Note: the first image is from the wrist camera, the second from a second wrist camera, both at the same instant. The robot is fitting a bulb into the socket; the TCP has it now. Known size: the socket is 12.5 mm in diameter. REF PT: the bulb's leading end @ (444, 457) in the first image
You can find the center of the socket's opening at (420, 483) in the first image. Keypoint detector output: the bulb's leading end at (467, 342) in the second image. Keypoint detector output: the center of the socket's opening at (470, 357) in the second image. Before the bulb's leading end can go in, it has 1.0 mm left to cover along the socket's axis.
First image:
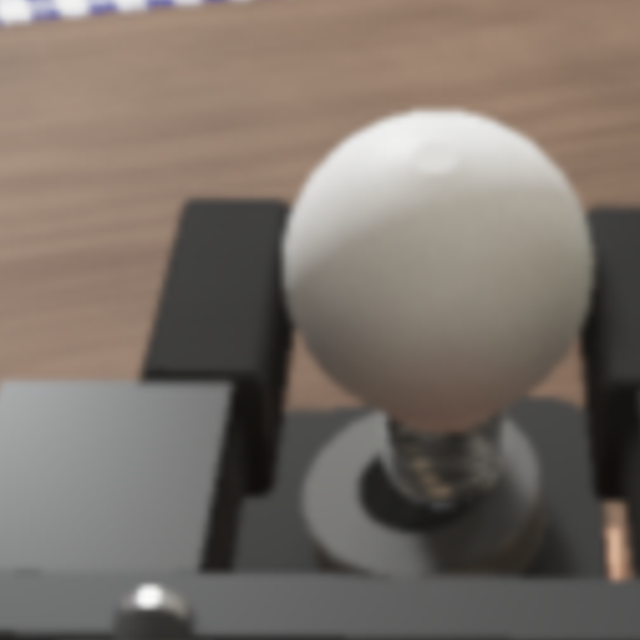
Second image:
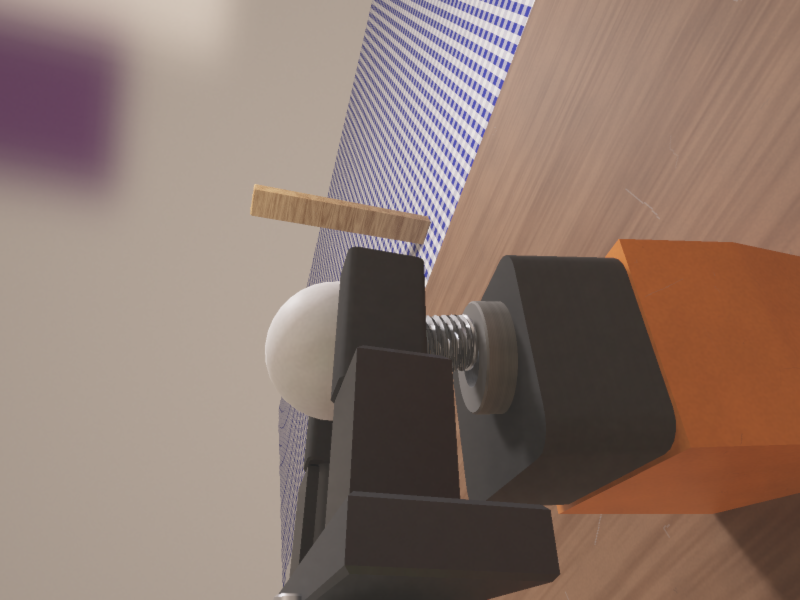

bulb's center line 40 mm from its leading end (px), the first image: (434, 160)
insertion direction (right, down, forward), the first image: [0.12, 0.77, 0.63]
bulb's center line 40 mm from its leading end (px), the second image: (268, 354)
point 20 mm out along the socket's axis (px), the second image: (374, 357)
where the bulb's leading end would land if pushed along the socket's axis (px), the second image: (471, 342)
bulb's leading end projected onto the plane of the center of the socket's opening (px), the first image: (445, 464)

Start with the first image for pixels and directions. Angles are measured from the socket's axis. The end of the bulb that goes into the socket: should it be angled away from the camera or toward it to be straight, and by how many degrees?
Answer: Toward the camera, 8°

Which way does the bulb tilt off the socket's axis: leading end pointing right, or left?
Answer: left

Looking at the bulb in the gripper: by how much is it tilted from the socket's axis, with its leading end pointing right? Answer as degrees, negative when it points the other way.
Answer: -5

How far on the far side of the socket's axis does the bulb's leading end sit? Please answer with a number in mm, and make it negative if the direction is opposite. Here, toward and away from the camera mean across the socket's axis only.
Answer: 1.8

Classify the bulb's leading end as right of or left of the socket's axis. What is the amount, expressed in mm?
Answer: right, 2.7 mm

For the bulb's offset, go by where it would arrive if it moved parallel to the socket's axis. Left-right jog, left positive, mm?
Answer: 2.7 mm
